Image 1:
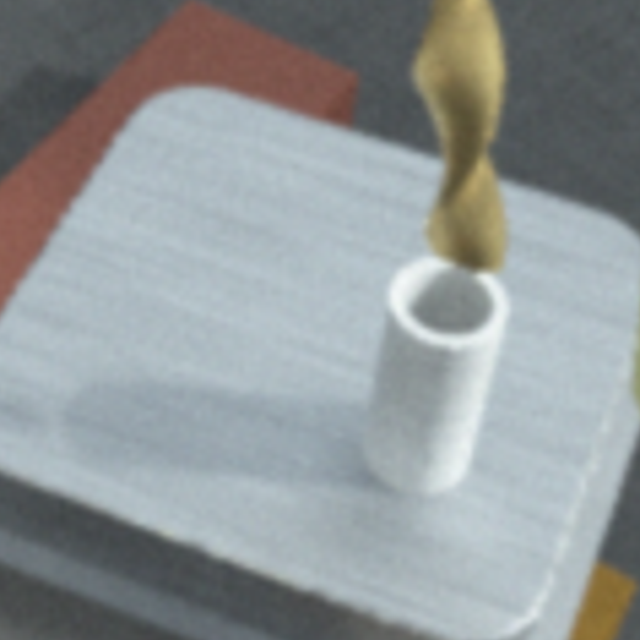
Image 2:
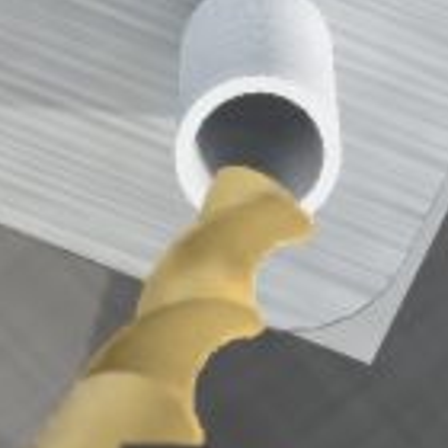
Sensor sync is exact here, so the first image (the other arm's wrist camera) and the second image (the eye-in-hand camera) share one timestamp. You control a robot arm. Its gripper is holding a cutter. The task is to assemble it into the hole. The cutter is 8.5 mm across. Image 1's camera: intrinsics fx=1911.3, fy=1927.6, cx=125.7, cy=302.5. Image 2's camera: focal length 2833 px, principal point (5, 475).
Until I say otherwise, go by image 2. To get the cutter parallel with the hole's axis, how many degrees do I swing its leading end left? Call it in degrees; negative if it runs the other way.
10
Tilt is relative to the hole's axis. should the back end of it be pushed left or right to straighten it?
right
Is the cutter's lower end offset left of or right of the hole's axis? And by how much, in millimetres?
right, 0.5 mm
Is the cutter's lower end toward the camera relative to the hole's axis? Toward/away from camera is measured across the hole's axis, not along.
no
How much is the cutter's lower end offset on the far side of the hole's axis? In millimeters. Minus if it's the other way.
1.0
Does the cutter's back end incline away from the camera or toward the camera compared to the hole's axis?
toward
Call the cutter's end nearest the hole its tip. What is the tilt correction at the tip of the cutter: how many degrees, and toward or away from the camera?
4° toward the camera
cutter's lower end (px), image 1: (466, 256)
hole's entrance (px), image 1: (448, 301)
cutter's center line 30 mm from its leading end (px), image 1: (456, 24)
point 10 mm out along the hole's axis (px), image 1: (463, 237)
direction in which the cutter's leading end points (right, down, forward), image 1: [0.15, 0.70, 0.70]
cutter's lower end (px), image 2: (265, 204)
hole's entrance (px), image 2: (257, 155)
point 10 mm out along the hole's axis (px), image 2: (258, 200)
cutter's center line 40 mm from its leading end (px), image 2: (151, 392)
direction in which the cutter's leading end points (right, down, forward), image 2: [0.26, -0.37, 0.89]
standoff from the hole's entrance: 8.1 mm
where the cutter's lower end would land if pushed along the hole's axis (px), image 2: (264, 167)
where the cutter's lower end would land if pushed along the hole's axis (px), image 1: (454, 308)
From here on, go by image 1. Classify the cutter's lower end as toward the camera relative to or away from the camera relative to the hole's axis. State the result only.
toward
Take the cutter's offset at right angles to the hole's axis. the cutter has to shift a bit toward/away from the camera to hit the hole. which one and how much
away, 0.8 mm
